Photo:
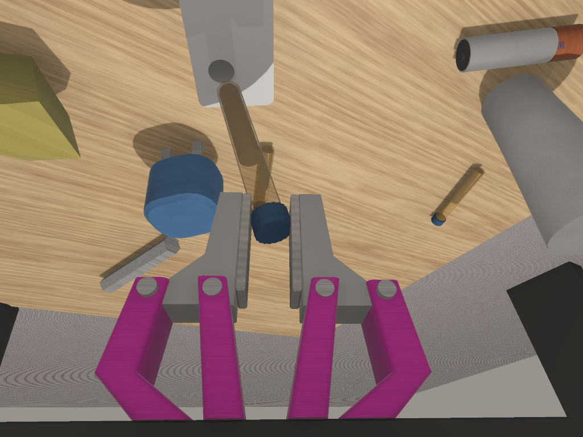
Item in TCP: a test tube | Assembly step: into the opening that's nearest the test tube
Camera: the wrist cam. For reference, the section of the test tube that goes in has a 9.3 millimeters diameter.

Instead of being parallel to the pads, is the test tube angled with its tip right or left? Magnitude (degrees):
left, 16°

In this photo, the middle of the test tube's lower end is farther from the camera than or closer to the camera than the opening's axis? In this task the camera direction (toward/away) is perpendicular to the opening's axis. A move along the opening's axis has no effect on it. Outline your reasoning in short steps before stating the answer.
Tip at (228, 90), opening at (221, 71)
Gap along the axis ≈ 6.1 mm
Pushed straight in, it lands at (228, 81)
Its miss has a component of 9.1 px farther from the camera
Scale that way ≈ 2.25 px/mm
Offset = 9.1 / 2.25 = 4.0 mm
=> farther

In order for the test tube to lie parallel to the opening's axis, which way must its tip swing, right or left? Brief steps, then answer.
Tip at (228, 90)
50 mm back along its center line: (258, 182)
If it were straight, that would be at (229, 186)
The difference has a component of 28.8 px right
At about 3.18 px/mm, that's 28.8 / 3.18 = 9.1 mm
Its rear end leans asin(9.1 / 50) = 10° that way, so its tip points left
=> right
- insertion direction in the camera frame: [-0.11, -0.80, 0.58]
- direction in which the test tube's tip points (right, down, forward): [-0.29, -0.78, 0.56]
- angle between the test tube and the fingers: 16°
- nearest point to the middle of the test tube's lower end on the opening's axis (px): (221, 80)
